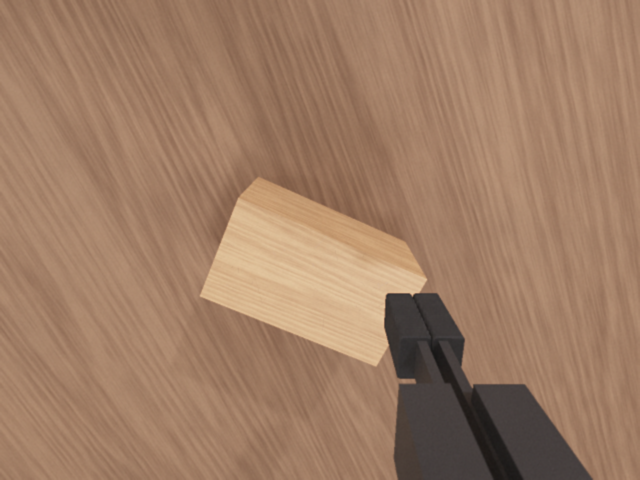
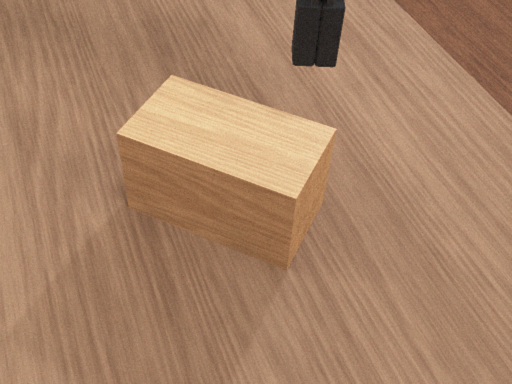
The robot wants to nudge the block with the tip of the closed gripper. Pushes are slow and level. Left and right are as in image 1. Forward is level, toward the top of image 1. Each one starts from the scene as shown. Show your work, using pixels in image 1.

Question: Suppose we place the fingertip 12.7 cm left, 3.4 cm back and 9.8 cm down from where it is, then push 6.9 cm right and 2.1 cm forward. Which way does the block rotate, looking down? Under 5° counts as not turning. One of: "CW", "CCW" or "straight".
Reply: Center of mass: [313, 266]
Path: [188, 284] to [289, 256]
Looking along the push, its line passes 0.1 cm left of the center of mass.
The fingertip meets that side 49° from head-on, so it slides along it, and the force ends up left of the center of mass.
That turns it clockwise.
Answer: CW

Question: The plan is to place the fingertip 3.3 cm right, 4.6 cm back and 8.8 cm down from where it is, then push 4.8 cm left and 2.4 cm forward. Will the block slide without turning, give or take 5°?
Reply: Center of mass: [313, 266]
Path: [429, 308] to [356, 274]
Looking along the push, its line passes 0.1 cm right of the center of mass.
That leaves almost no lever to turn it.
Answer: Yes.
